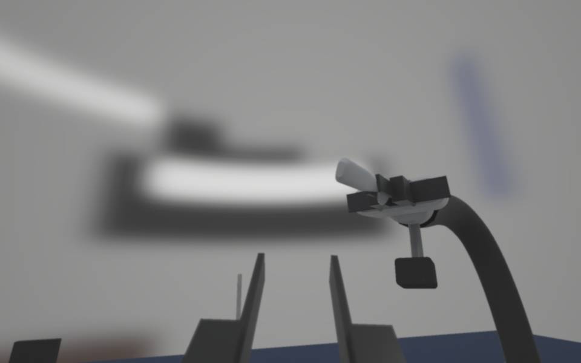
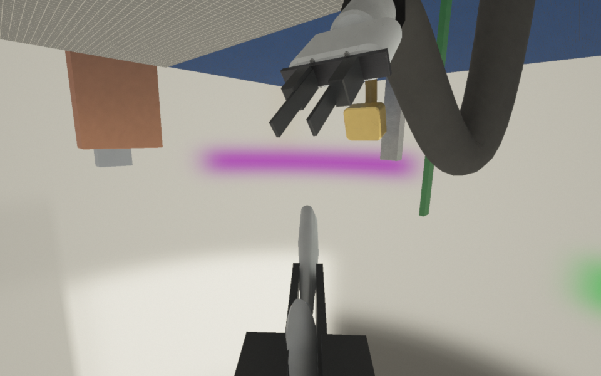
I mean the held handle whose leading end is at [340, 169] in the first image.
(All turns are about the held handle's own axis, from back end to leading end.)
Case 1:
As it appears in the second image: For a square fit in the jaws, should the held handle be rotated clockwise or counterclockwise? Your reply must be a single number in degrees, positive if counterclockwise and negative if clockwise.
-23
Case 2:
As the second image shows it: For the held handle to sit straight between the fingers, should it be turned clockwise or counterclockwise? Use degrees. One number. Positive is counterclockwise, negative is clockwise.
-23
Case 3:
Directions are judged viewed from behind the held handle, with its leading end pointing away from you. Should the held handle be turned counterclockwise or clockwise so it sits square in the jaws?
clockwise
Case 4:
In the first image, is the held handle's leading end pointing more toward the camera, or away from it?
toward
